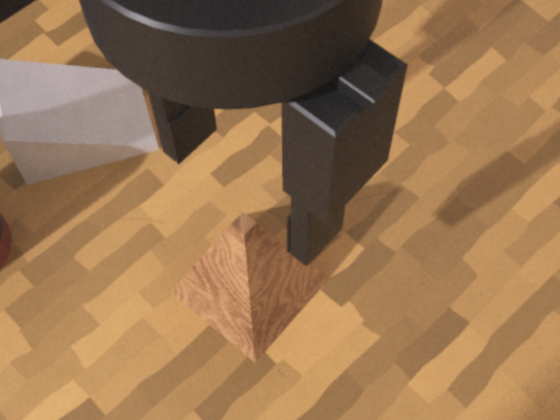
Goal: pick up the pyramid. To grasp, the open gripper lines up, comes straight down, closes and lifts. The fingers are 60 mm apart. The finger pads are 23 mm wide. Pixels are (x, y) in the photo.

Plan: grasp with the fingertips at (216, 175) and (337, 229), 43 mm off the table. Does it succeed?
No.
